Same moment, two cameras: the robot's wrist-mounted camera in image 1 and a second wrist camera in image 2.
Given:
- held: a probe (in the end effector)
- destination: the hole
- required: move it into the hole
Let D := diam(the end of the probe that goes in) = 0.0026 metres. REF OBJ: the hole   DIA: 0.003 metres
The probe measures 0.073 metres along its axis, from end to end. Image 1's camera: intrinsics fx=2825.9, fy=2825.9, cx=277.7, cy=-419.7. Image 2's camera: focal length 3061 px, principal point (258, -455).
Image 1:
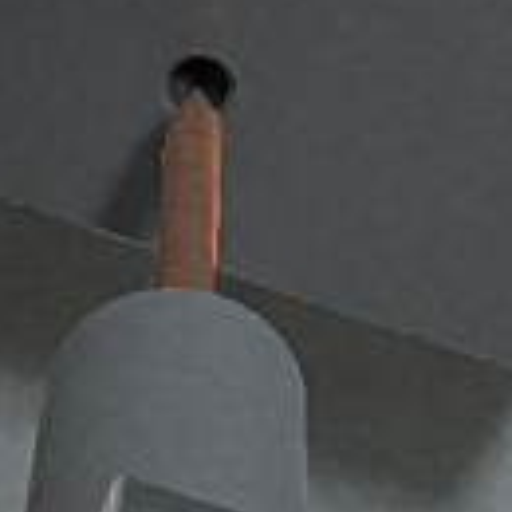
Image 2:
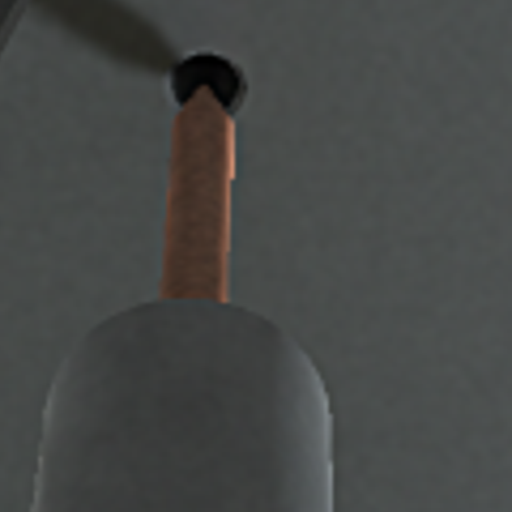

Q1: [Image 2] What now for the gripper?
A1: It's lined up and straight, so slide it straight in.
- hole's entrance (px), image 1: (198, 89)
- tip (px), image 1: (197, 91)
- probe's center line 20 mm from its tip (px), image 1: (180, 318)
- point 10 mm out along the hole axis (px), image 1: (190, 194)
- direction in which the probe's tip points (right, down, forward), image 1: [0.01, -0.28, 0.96]
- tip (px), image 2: (204, 88)
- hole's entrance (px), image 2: (204, 87)
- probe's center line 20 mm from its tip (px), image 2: (192, 332)
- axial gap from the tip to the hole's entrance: 0.02 cm
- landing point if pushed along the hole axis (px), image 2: (204, 87)
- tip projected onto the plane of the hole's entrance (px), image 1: (197, 90)

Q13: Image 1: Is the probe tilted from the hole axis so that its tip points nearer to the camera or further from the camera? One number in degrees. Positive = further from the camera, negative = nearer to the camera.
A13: 0
